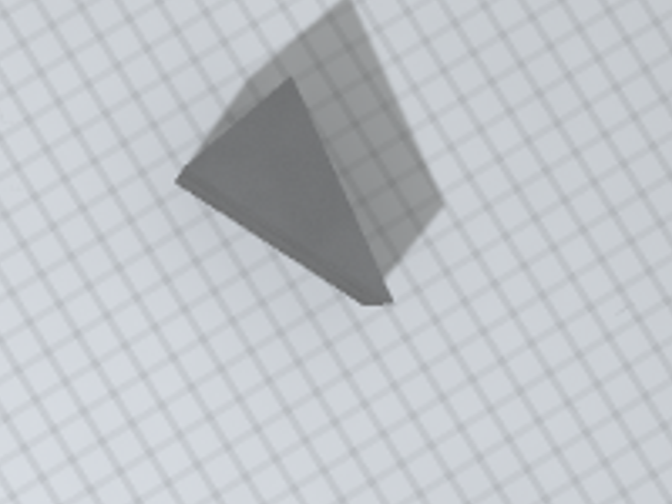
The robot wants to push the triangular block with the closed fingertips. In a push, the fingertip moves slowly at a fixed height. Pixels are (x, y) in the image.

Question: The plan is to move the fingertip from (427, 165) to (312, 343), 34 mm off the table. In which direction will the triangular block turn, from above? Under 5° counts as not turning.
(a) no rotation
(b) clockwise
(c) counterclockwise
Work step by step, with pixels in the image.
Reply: In the image, it goes mostly down.
The center of mass is at (279, 189). Projected to the push's height, it's at (287, 183).
The push's line passes right of the center of mass.
Pushing down, right of the center of mass, turns it clockwise.
Answer: b
